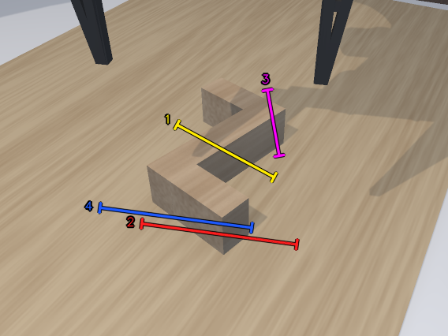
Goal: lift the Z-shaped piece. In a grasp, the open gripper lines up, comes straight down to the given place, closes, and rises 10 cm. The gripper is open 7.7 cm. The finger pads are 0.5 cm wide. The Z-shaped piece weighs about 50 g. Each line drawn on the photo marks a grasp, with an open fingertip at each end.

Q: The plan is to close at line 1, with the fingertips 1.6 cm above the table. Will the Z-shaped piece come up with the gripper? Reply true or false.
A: true
